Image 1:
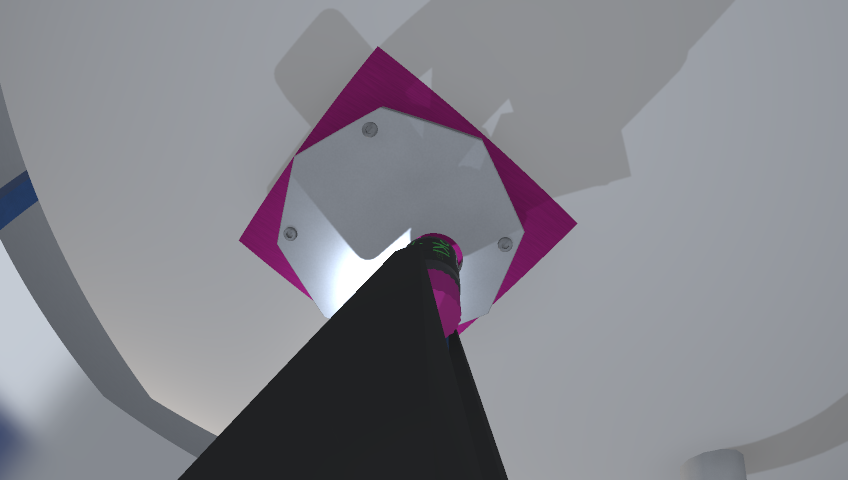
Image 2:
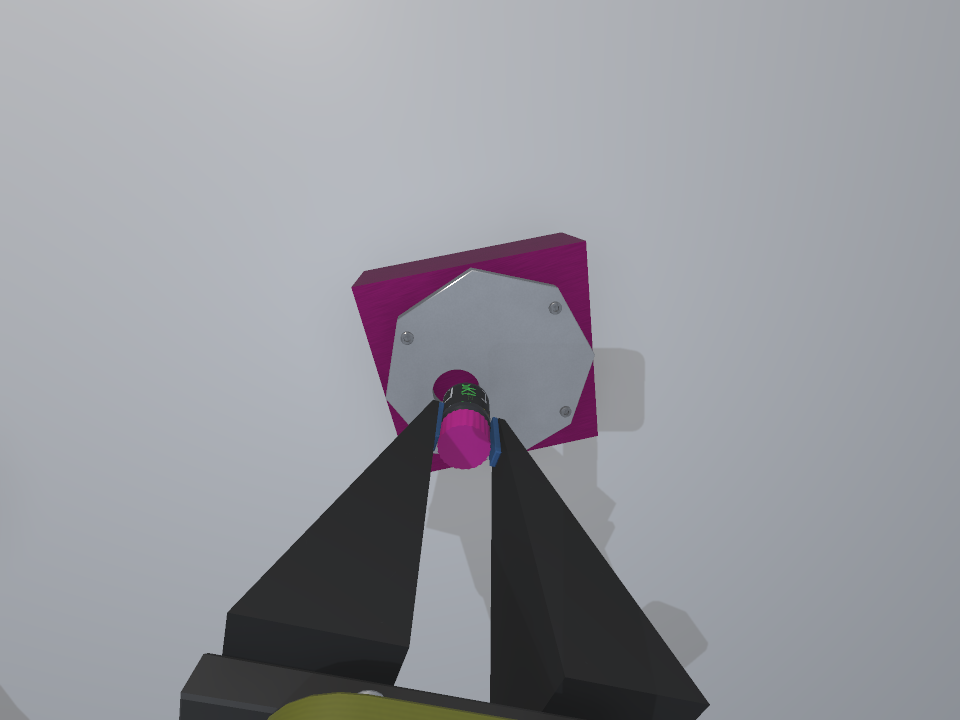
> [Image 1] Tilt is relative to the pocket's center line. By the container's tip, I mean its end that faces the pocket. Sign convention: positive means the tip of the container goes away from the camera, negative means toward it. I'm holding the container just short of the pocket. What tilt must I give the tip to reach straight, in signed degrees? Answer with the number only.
3.9
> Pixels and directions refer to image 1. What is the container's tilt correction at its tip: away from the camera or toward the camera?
The tip needs 3.9° away from the camera.
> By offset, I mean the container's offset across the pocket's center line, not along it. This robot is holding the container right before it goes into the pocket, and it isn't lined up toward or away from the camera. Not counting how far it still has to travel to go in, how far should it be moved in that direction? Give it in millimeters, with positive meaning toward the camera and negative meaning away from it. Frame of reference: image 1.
-3.7 mm
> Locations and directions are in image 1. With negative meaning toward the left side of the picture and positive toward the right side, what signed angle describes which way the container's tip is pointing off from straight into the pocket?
-4.2°
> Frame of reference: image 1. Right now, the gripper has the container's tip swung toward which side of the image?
Left
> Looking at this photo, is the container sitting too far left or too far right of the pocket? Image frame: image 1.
It's sitting too far left.
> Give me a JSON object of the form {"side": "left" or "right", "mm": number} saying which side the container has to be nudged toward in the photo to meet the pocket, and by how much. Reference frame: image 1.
{"side": "right", "mm": 2.0}
